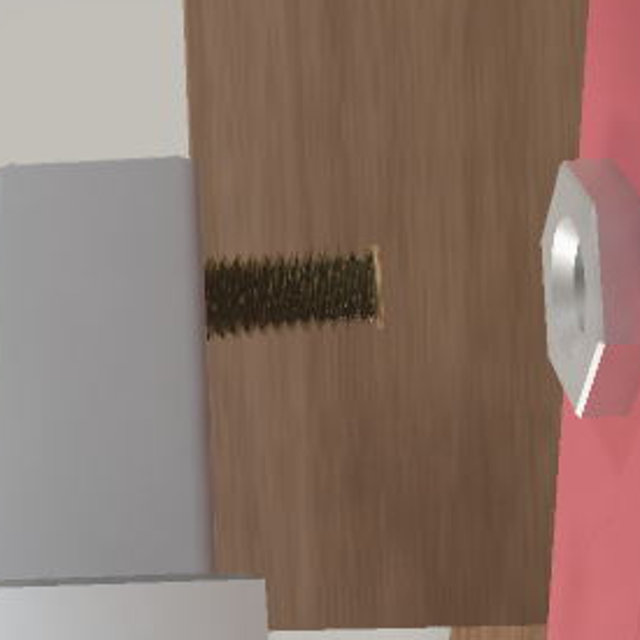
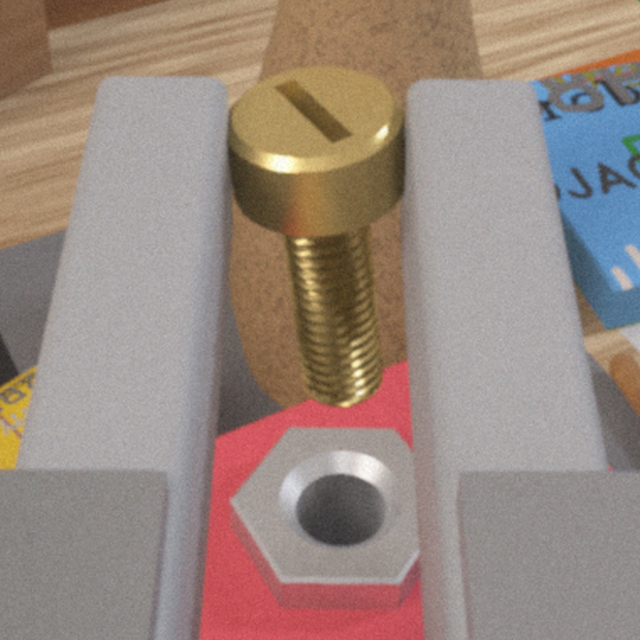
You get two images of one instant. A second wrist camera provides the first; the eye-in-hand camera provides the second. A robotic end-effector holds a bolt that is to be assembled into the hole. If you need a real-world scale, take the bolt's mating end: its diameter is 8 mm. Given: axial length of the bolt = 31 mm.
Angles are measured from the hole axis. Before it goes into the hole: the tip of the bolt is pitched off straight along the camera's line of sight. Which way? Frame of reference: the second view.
Toward the lens
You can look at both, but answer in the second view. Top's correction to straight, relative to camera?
1.7° toward the camera.
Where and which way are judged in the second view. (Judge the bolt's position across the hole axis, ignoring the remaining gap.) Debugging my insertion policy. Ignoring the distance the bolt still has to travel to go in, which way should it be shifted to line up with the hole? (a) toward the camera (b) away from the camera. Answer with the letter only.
a
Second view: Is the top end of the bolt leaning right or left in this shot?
Left.
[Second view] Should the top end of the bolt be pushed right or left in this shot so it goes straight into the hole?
Right.
